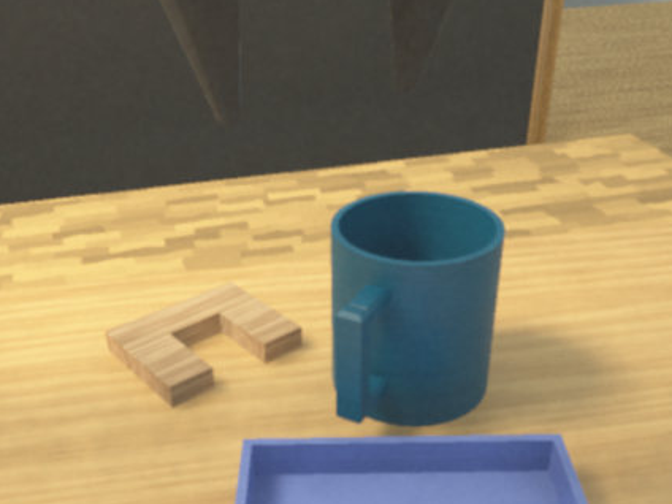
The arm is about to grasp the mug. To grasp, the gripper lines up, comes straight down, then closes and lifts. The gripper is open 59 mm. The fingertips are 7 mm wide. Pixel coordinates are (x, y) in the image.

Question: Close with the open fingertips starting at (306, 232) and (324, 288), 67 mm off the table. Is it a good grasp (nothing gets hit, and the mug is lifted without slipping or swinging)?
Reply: No
